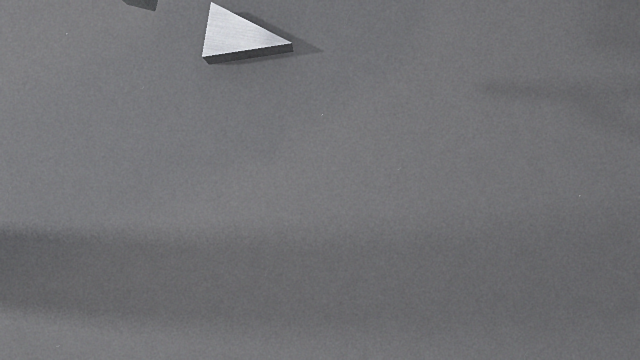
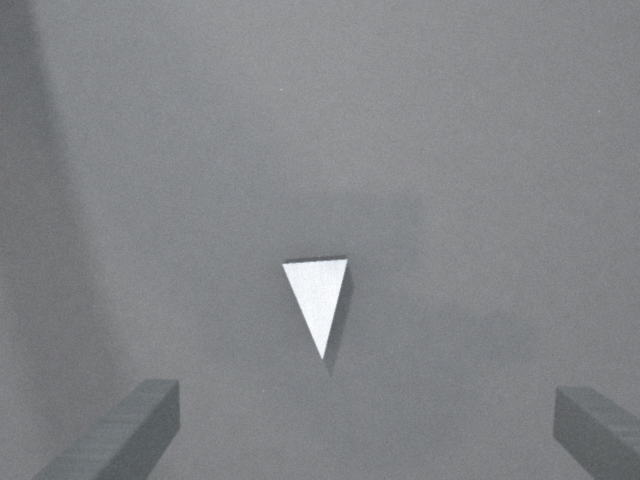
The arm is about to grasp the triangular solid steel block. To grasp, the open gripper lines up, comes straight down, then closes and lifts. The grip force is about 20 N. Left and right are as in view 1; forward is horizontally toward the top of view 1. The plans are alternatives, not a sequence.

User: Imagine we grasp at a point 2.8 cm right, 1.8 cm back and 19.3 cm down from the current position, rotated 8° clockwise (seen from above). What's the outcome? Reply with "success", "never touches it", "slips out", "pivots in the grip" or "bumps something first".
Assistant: bumps something first

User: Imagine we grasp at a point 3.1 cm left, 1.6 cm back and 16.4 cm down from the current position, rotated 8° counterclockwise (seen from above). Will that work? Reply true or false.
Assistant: false

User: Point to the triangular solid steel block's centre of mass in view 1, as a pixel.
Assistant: (237, 38)
